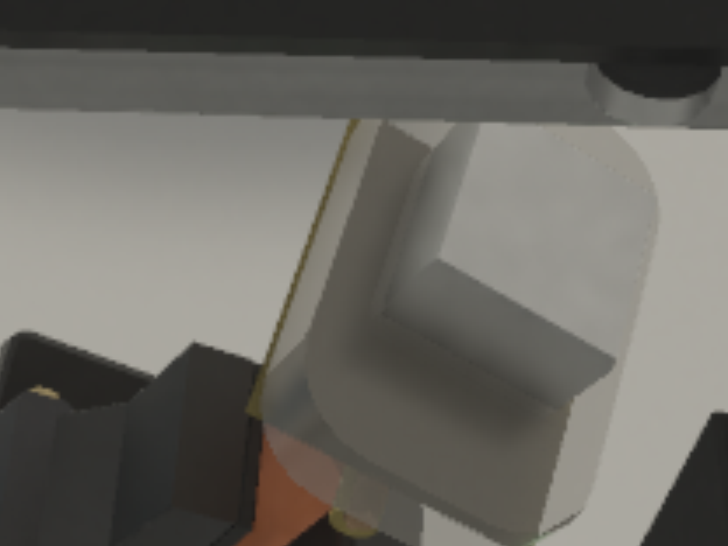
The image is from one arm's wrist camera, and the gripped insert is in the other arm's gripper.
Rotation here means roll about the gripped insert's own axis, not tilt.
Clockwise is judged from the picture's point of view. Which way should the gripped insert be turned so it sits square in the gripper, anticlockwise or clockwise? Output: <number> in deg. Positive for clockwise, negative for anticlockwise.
-12
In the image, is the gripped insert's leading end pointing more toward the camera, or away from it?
toward
